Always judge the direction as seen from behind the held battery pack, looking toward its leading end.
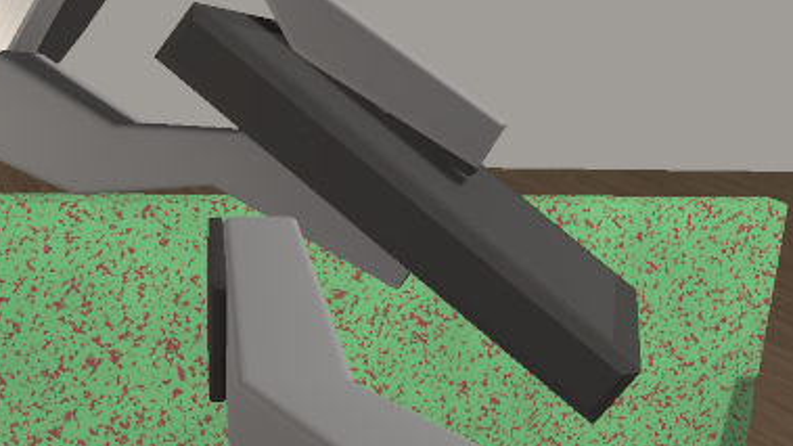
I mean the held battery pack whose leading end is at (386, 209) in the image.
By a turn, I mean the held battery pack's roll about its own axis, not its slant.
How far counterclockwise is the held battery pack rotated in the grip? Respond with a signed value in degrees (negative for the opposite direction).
6.7
